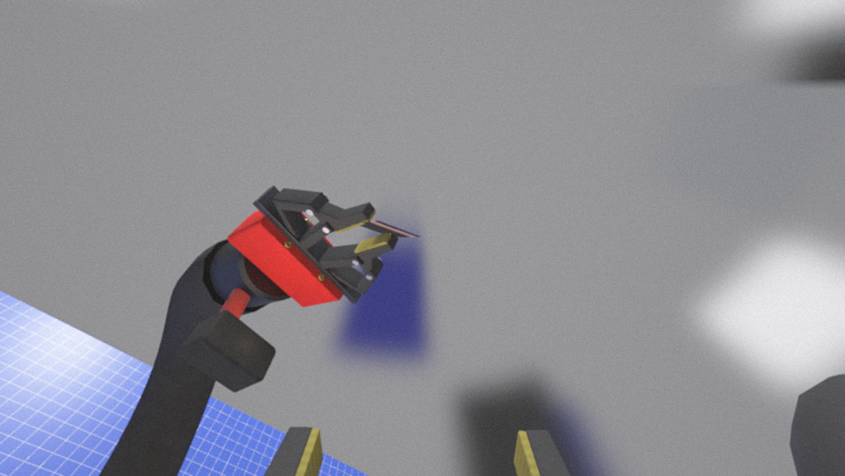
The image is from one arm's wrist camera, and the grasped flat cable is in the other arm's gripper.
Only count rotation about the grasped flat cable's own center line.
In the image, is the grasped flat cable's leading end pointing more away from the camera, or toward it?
Toward
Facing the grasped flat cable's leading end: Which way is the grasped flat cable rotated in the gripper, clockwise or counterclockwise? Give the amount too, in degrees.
29° counterclockwise
